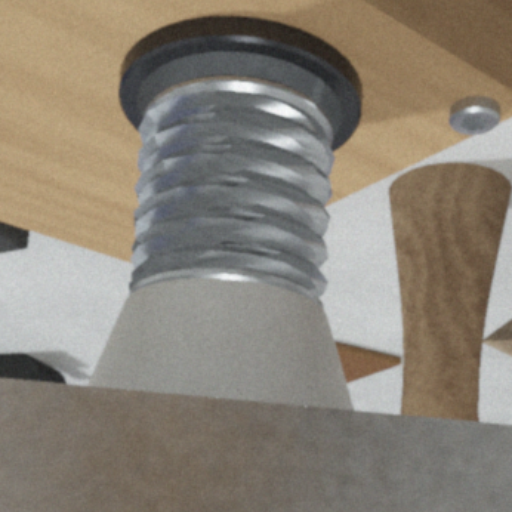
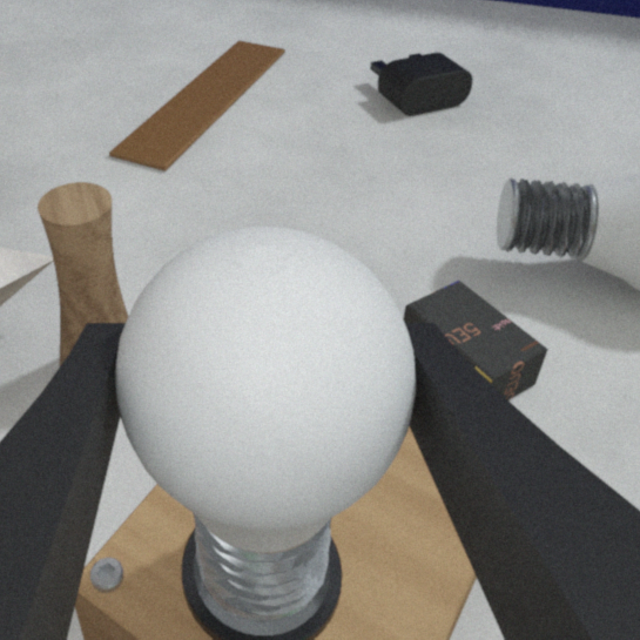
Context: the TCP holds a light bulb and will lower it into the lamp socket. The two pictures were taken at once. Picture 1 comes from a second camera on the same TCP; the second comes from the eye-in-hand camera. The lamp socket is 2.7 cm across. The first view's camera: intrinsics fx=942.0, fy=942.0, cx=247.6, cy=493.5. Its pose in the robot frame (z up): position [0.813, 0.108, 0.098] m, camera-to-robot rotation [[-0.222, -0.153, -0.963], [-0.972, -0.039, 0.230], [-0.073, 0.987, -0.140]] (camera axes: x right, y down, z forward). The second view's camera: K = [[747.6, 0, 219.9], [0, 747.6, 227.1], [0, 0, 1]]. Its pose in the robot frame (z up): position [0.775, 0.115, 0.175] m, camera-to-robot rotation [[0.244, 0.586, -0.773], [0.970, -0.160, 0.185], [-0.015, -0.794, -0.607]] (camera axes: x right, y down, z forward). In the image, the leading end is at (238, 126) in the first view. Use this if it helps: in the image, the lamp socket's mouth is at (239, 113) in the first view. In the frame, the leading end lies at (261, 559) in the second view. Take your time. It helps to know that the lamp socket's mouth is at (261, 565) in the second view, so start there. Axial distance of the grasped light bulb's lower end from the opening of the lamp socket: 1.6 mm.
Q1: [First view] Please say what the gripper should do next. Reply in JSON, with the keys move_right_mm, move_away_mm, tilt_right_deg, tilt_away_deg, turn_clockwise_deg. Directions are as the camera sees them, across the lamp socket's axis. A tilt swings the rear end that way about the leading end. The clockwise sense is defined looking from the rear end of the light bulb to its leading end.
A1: {"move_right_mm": 0.0, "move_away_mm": -0.3, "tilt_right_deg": -1, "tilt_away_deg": 0, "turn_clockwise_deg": 0}
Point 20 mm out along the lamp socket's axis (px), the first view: (228, 258)
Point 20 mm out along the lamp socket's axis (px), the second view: (263, 508)
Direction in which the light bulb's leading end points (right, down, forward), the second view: [0.03, 0.79, 0.61]
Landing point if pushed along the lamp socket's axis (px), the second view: (261, 563)
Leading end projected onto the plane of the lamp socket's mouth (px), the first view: (239, 115)

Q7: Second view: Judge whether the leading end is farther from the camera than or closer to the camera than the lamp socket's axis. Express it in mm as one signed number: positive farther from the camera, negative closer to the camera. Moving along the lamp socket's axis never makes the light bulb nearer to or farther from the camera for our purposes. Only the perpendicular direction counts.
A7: 0.3
